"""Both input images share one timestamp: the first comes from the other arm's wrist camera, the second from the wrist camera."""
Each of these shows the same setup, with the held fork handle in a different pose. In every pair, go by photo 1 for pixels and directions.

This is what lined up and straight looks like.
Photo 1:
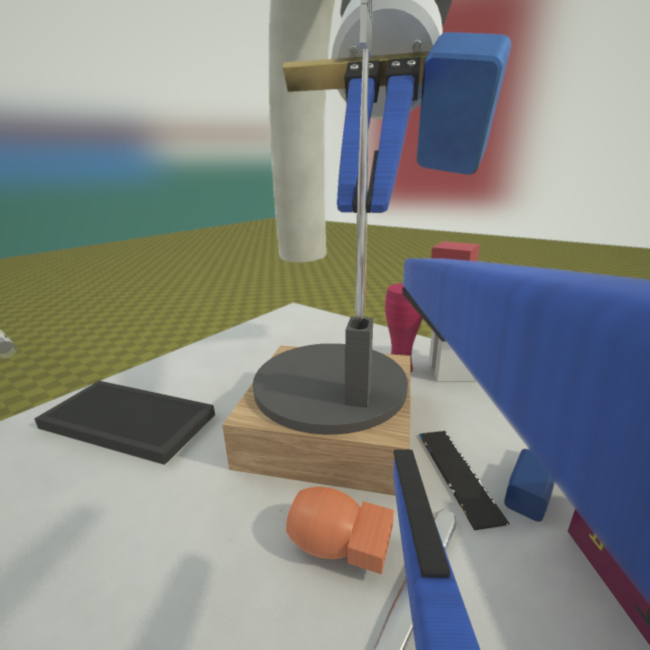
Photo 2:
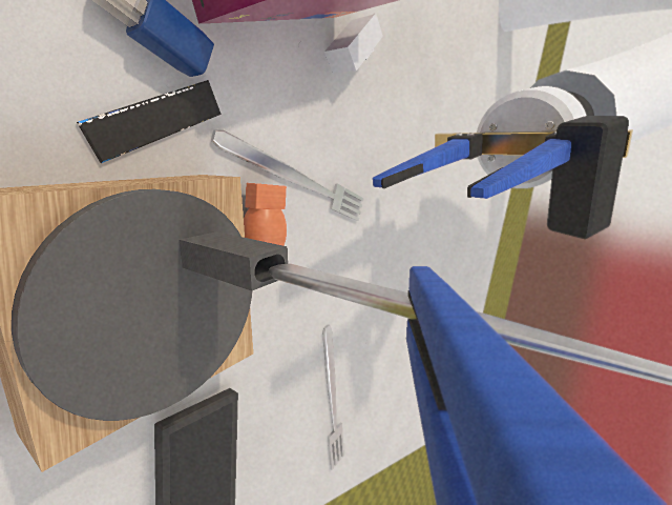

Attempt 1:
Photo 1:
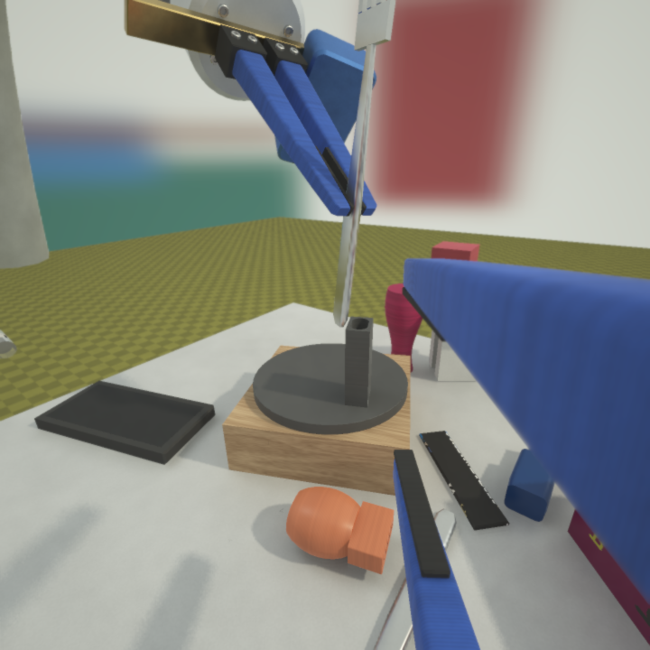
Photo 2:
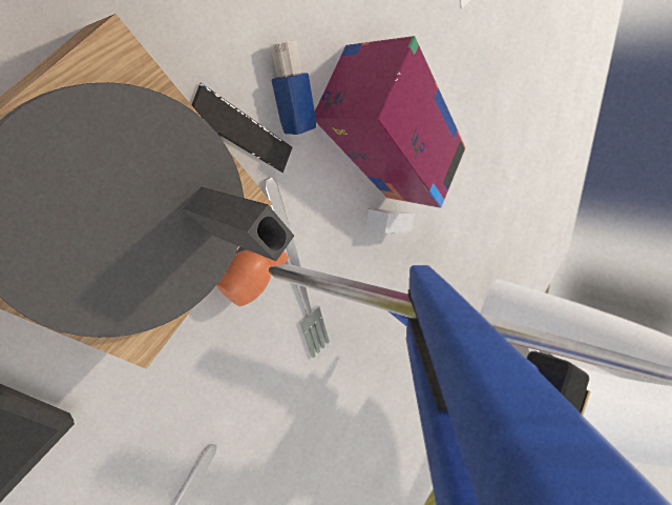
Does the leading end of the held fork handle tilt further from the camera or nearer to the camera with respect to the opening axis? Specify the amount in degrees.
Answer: Further, 1 degree
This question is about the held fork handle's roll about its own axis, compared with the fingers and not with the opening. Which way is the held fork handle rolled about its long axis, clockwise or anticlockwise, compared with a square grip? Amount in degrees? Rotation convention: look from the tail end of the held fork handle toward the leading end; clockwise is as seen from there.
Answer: Clockwise, 7 degrees
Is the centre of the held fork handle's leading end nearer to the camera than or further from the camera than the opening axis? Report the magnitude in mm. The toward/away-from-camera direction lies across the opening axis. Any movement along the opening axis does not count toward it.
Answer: Nearer, 7 mm
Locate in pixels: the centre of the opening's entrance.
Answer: (359, 323)
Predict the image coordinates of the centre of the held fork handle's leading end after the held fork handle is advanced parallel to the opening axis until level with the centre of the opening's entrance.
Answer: (339, 329)
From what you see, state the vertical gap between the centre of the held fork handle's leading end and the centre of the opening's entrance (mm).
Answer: 2 mm
